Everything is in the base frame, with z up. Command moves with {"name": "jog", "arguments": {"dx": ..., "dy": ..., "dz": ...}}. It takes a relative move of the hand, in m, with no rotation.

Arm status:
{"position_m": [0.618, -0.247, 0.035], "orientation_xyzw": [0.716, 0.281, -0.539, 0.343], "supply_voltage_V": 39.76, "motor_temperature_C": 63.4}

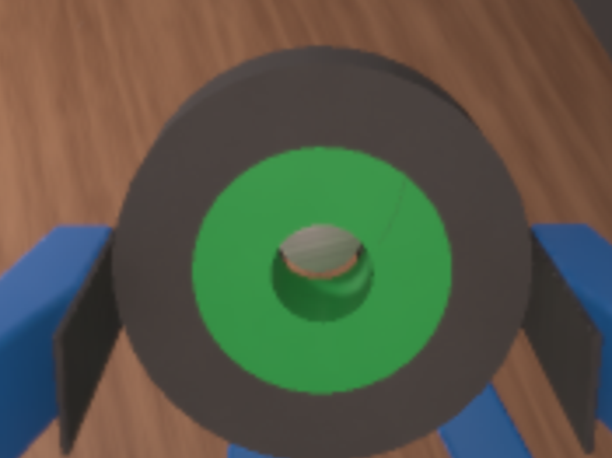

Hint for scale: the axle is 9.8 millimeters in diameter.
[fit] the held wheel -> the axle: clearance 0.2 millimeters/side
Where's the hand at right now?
[0.618, -0.247, 0.035]
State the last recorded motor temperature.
63.4 C
